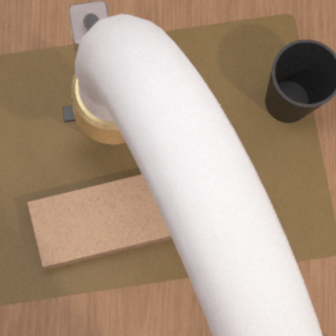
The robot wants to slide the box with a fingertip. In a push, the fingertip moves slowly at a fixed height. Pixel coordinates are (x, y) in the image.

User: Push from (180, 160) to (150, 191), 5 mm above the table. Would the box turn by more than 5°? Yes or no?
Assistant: No
